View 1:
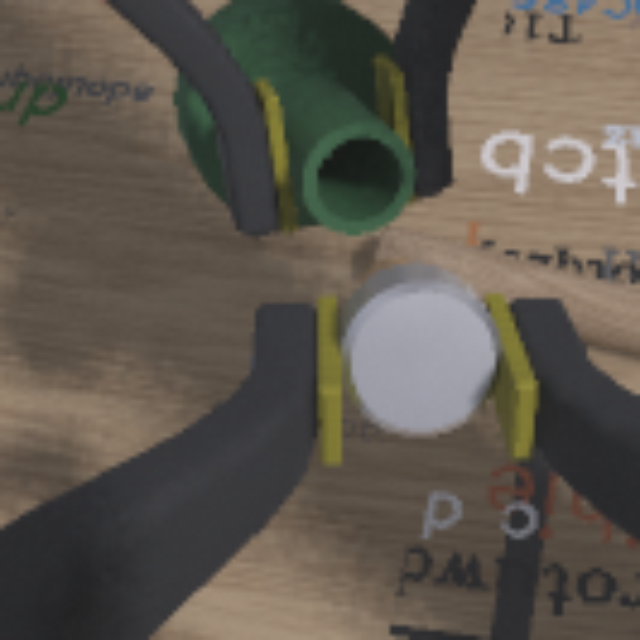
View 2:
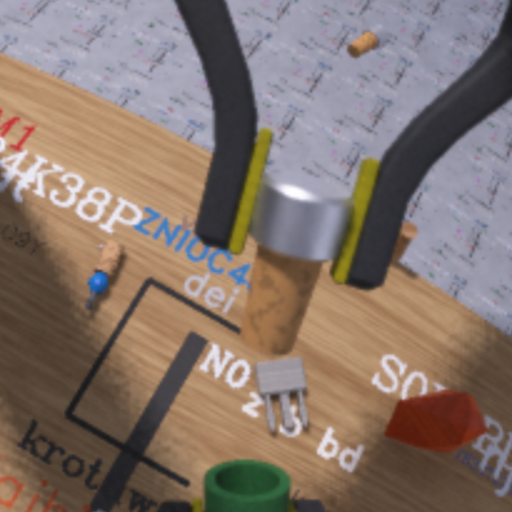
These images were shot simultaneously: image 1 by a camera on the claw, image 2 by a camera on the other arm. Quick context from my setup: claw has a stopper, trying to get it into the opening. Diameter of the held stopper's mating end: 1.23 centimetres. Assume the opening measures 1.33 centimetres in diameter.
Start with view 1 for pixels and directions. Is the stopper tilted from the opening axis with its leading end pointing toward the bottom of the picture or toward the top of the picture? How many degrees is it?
11° down

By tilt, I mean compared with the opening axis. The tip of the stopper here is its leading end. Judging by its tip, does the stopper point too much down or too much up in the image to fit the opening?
down

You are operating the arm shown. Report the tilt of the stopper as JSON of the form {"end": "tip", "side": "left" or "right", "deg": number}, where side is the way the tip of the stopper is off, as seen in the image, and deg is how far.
{"end": "tip", "side": "right", "deg": 12}

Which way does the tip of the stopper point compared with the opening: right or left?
Right

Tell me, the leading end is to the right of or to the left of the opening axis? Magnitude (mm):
2 mm left

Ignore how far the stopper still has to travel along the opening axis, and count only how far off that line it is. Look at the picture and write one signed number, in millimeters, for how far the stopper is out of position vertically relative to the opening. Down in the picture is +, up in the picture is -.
+7 mm

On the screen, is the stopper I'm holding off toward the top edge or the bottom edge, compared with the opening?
bottom
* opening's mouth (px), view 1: [359, 179]
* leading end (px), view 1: [397, 296]
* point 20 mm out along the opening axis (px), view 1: [399, 224]
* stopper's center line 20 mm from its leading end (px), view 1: [411, 333]
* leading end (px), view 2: [266, 341]
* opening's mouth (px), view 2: [247, 479]
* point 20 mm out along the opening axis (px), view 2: [251, 386]
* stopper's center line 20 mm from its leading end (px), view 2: [292, 248]
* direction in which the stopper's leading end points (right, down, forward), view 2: [-0.18, 0.81, 0.55]
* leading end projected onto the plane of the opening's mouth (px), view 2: [260, 463]
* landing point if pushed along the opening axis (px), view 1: [344, 227]

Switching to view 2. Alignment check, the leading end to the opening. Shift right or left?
left
